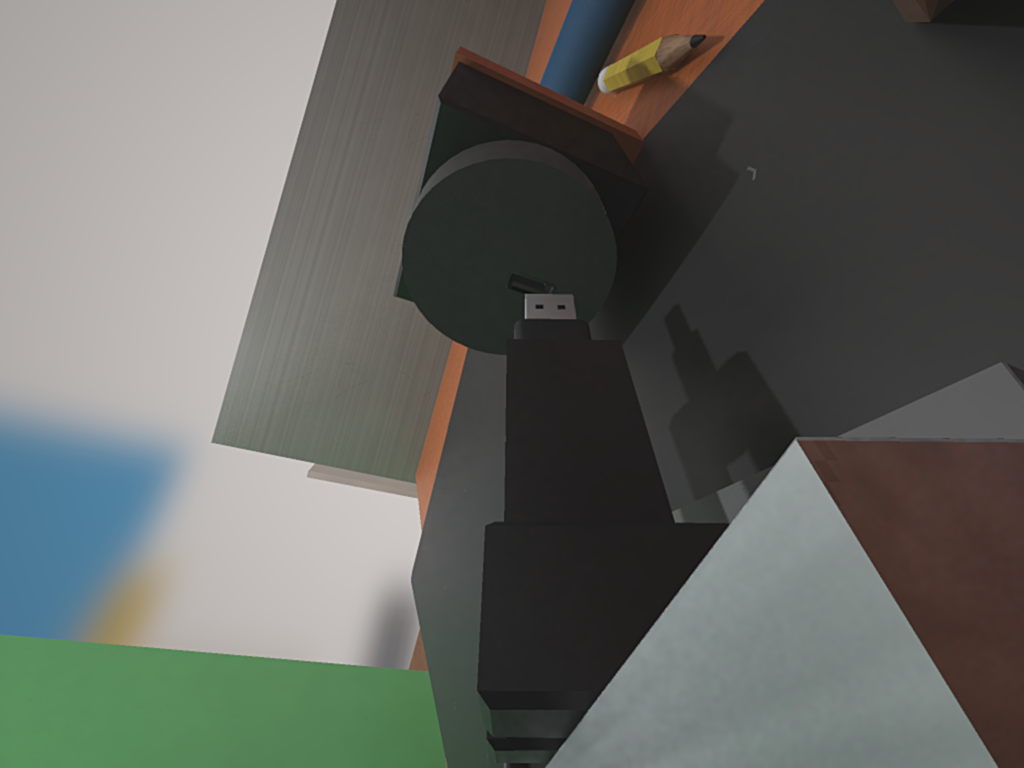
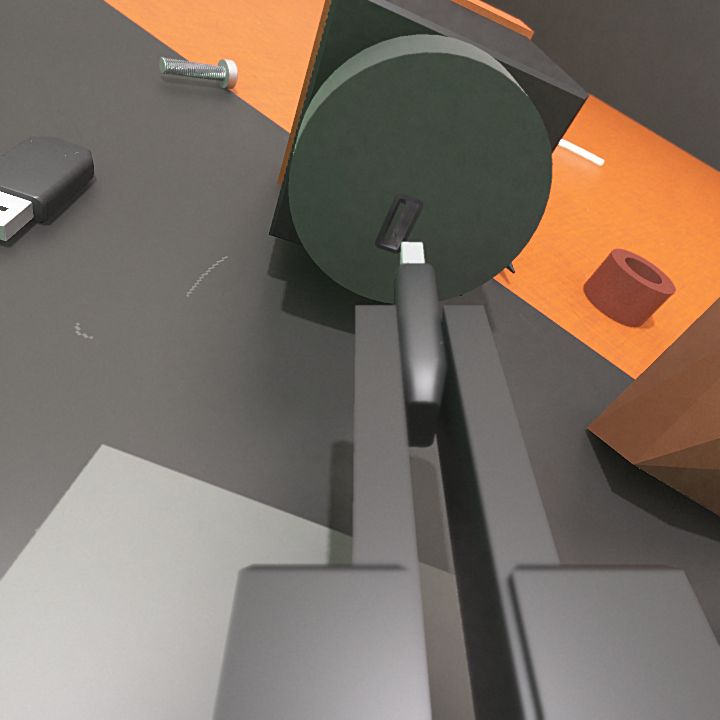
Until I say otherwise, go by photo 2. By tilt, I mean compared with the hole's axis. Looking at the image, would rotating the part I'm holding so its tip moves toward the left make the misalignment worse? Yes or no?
No

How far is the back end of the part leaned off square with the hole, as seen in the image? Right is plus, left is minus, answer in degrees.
-1.9°

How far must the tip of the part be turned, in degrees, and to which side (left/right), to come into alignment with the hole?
1.9 degrees, left

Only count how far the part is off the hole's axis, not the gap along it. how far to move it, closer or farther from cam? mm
closer, 4.7 mm

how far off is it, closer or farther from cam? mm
farther, 4.7 mm

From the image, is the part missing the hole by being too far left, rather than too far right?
No

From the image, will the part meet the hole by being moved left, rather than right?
Yes

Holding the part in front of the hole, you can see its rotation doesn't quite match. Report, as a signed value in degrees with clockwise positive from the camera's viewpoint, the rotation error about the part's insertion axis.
-20.4 degrees
